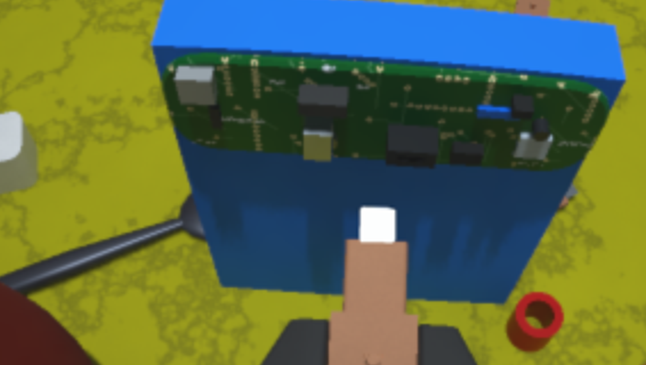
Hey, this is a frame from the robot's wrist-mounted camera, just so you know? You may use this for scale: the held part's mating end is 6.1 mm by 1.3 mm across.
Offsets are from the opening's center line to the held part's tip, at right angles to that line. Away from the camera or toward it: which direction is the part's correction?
Away from the camera.
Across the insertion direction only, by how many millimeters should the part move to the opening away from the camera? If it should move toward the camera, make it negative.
+20 mm
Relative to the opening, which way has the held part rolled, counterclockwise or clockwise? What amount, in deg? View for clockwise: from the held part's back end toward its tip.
Hard to tell from this view: probably between 12° clockwise and 21° counterclockwise. A closer look or another angle would help.
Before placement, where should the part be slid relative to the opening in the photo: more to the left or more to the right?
It should be slid more to the right.
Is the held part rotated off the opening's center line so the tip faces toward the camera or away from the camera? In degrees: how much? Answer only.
toward, 15°
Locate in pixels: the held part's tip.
[378, 209]
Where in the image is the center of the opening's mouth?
[411, 159]
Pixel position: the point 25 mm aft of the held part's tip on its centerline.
[372, 341]
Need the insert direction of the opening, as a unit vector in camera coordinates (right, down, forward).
[0.03, -0.86, 0.51]
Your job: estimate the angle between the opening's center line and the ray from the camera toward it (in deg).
57°
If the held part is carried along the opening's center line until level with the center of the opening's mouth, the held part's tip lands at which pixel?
[382, 105]
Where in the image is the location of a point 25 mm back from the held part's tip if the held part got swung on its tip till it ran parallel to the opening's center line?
[372, 334]
